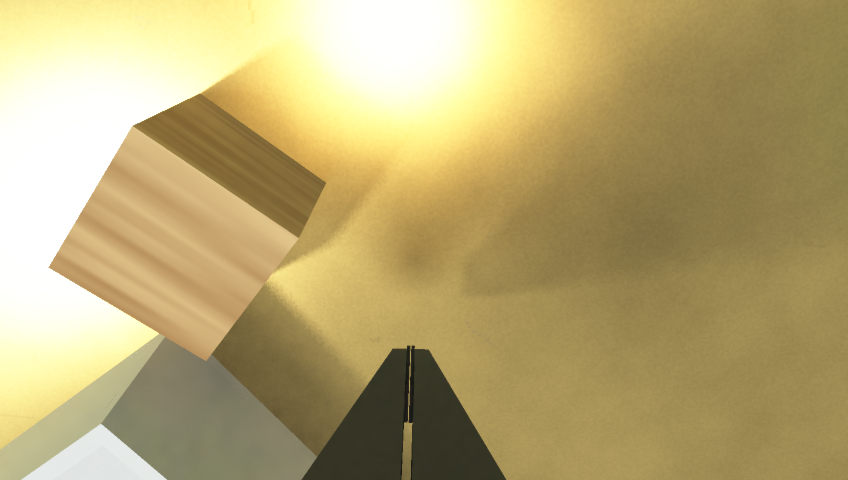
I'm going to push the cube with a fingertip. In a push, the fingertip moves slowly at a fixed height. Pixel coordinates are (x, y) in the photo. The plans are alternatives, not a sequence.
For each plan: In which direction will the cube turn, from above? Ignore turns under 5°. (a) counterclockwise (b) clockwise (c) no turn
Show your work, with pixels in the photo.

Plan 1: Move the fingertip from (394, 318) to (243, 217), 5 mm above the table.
Center of mass: (202, 220)
The line of the push goes through the center of mass.
That leaves almost no lever to turn it.
Answer: c

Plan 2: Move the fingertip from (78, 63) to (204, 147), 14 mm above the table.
Center of mass: (202, 220)
Looking along the push, its line passes 13 mm left of the center of mass.
Pushing on the left turns it clockwise.
Answer: b

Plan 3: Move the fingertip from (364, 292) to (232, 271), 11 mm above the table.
Center of mass: (202, 220)
Looking along the push, its line passes 15 mm left of the center of mass.
Pushing on the left turns it clockwise.
Answer: b
